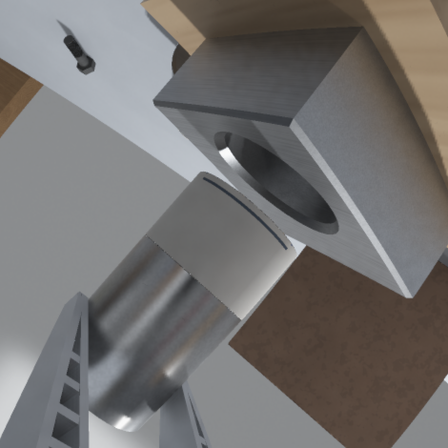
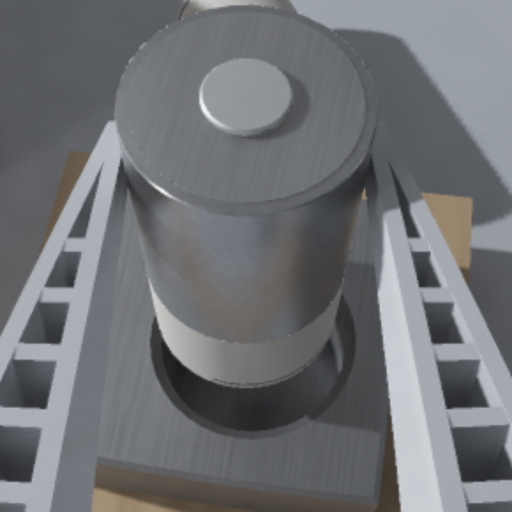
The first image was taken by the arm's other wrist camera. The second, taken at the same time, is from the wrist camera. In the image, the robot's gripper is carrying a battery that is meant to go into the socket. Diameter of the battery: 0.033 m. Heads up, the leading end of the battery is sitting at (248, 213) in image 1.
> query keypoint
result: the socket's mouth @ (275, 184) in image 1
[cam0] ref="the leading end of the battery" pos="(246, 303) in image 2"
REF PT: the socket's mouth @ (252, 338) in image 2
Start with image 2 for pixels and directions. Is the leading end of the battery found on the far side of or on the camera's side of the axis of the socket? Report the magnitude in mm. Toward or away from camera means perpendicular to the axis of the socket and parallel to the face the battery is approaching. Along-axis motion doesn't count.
3 mm to the far side
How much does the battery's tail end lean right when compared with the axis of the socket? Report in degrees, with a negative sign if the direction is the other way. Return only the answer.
1.9
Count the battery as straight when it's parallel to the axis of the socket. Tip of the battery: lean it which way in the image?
Right
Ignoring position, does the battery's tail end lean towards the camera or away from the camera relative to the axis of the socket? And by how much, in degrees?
1.5° away
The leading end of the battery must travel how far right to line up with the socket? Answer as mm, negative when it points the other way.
1
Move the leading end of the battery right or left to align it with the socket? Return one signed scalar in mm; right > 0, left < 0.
1
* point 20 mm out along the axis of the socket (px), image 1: (226, 245)
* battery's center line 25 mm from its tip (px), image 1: (184, 287)
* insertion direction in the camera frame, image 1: [0.63, -0.78, -0.06]
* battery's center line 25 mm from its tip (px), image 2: (246, 238)
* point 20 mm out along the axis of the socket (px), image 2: (249, 298)
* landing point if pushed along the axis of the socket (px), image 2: (247, 322)
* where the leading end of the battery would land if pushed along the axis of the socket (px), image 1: (270, 185)
